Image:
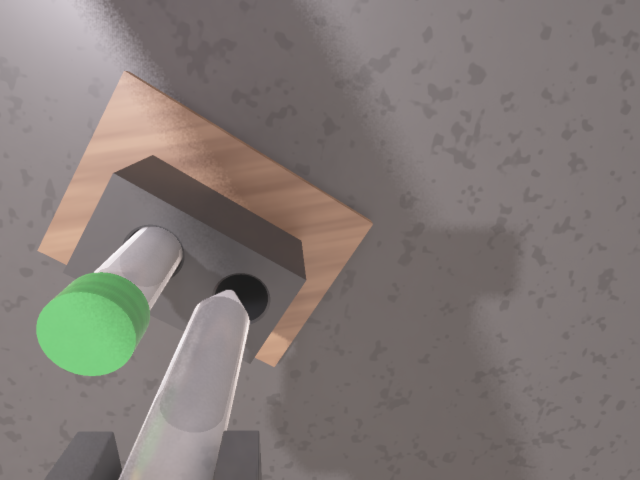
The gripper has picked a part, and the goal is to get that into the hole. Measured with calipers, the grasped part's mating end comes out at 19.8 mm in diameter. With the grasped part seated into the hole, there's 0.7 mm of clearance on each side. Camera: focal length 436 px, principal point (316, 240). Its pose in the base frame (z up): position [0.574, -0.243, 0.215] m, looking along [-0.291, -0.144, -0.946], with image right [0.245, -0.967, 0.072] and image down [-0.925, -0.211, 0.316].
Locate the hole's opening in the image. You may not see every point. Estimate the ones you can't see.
(241, 299)
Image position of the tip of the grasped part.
(229, 295)
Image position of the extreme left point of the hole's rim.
(214, 294)
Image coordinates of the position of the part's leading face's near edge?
(230, 289)
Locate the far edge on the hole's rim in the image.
(235, 322)
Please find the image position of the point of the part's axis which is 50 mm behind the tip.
(199, 385)
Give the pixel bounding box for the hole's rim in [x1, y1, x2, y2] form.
[214, 275, 267, 323]
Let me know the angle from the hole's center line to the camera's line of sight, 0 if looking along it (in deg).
27°
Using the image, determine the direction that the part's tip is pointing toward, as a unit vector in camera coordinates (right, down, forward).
[-0.02, -0.39, 0.92]
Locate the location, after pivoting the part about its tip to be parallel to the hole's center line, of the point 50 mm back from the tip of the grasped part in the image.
(207, 374)
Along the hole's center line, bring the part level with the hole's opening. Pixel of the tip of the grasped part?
(230, 290)
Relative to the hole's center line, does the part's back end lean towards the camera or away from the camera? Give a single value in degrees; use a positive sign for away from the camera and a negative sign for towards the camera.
5
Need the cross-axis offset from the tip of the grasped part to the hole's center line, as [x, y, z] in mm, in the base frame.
[-2.9, -4.8, 0.0]
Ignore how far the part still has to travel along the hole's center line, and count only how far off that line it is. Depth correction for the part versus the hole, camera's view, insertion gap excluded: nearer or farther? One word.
farther
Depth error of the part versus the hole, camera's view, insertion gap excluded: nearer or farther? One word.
nearer
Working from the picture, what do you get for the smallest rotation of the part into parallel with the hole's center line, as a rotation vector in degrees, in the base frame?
[2, 5, 0]
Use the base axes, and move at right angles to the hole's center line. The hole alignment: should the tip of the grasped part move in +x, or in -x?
-x
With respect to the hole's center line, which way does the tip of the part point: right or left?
right
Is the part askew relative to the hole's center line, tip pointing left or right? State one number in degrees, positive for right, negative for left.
2
